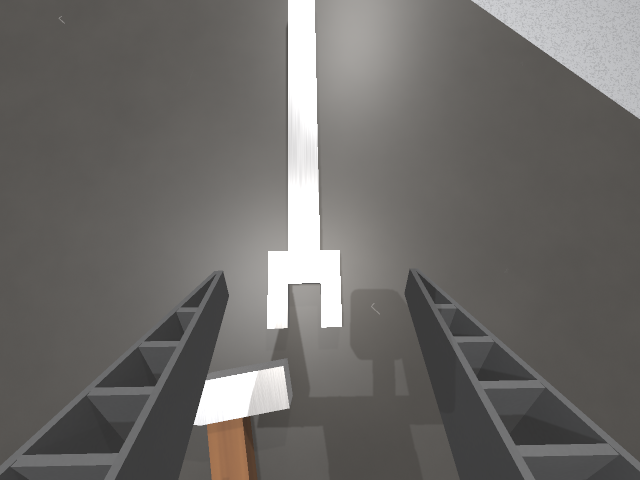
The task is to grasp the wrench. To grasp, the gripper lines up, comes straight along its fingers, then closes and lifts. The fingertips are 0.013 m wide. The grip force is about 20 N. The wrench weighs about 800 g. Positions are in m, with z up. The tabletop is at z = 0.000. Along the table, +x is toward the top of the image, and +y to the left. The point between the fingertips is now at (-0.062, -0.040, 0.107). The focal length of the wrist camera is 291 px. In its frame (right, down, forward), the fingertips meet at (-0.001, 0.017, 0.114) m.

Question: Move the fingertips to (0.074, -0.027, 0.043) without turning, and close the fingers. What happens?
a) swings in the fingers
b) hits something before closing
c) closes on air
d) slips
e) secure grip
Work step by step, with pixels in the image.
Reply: Open fingertips: (248, 91) and (349, 90)
Their height above the table: 0.043 m
Way in: clear.
Between the pads: nothing. They close 0.034 m short of it.
Answer: c

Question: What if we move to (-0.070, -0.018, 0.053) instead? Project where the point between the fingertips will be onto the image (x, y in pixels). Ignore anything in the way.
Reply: (278, 301)

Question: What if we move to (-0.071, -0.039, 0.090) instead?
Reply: (313, 306)

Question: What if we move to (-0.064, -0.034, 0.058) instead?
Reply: (306, 291)

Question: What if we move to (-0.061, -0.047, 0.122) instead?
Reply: (336, 276)
